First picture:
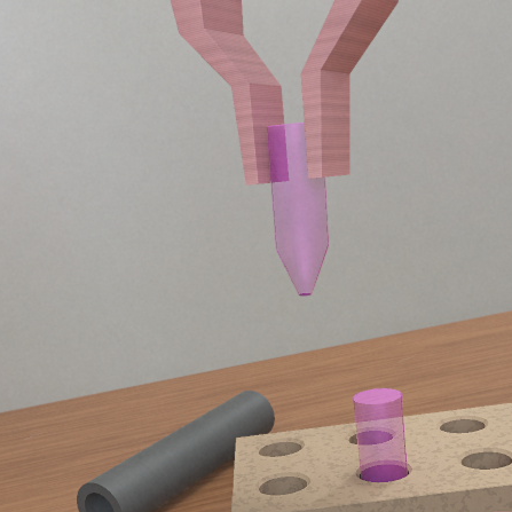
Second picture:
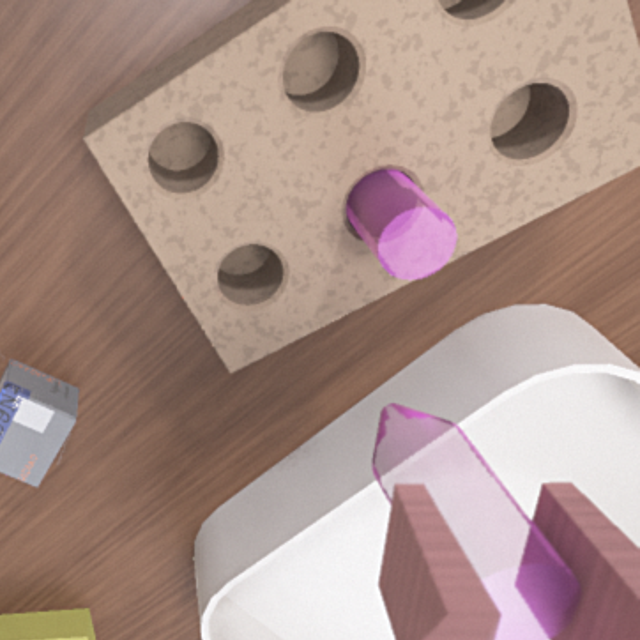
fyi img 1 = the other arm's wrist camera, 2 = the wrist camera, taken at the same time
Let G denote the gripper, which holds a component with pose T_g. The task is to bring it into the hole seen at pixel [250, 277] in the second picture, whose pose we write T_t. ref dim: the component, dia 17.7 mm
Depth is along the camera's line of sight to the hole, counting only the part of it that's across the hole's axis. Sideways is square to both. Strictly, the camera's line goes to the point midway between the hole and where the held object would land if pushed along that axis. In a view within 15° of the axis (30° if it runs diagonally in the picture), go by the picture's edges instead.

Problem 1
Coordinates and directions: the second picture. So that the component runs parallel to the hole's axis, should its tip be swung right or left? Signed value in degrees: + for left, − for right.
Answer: -3
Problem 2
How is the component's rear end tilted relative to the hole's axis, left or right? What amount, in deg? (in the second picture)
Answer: 3° right
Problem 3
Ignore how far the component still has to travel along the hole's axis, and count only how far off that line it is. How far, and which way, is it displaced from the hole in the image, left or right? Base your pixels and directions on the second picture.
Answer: 17 mm right
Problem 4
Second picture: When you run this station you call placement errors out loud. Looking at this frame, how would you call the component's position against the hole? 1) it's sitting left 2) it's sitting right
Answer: 2
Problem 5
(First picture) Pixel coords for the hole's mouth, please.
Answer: (282,483)
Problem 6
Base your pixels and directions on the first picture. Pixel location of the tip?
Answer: (305,294)
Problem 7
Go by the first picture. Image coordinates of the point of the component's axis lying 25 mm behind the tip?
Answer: (300,219)
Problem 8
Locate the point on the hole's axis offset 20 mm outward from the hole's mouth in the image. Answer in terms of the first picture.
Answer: (276,434)
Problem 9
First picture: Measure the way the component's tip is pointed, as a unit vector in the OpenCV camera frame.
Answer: [0.09, 0.92, 0.37]
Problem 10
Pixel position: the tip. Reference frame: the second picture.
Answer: (391,412)
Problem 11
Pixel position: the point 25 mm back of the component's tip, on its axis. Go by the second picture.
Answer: (439,487)
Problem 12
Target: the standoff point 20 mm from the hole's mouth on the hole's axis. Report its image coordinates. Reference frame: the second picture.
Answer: (260,306)
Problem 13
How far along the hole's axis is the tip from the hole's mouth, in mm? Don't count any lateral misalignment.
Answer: 72 mm
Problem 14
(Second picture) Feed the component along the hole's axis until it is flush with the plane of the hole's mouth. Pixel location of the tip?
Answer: (319,275)
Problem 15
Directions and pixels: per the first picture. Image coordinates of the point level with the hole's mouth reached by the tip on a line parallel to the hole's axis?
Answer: (327,488)
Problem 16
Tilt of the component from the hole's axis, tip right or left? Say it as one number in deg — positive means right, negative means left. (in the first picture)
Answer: -3
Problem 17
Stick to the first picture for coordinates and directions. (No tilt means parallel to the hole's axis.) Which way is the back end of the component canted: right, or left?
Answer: It's canted right.
